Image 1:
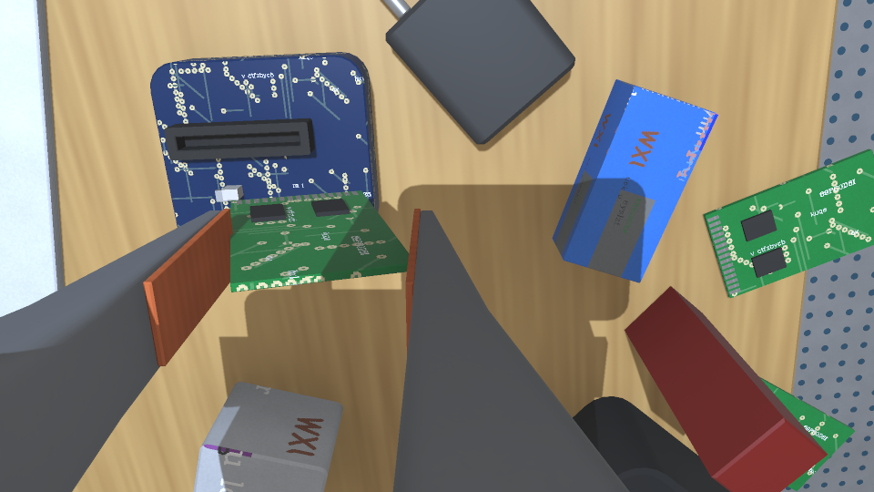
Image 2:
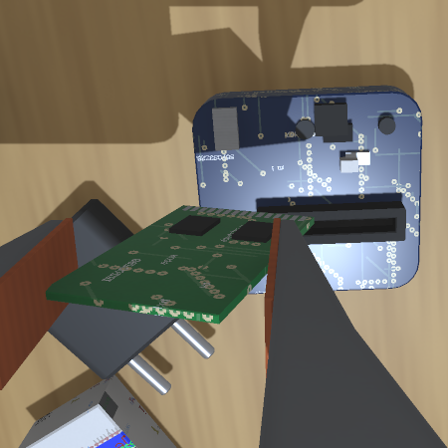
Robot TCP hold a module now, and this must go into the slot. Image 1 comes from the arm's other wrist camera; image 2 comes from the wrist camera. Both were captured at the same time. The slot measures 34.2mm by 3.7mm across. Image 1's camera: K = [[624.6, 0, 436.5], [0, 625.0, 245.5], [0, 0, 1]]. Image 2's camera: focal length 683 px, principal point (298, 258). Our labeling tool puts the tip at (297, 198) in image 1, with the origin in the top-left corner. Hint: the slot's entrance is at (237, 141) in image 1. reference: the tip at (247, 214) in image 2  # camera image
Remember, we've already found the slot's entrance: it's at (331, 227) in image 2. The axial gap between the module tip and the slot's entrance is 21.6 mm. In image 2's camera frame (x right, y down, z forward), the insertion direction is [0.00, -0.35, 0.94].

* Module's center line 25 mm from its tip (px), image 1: (309, 228)
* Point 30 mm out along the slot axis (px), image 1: (199, 166)
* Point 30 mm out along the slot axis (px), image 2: (337, 268)
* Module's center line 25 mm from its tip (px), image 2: (201, 249)
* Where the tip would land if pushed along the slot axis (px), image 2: (253, 190)
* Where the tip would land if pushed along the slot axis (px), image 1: (313, 177)
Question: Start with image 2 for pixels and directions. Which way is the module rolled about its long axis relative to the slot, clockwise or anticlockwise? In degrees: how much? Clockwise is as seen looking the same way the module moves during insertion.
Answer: 2° clockwise
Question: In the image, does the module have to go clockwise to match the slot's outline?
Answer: No.
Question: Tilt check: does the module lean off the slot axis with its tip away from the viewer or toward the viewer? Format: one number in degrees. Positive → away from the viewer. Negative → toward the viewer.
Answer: -1
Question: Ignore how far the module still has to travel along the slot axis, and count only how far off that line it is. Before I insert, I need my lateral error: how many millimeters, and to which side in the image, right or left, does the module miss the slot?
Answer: 21 mm, left
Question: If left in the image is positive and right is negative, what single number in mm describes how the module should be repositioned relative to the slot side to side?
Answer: -21 mm
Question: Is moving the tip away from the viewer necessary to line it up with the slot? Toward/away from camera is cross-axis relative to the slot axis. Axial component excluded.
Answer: Yes
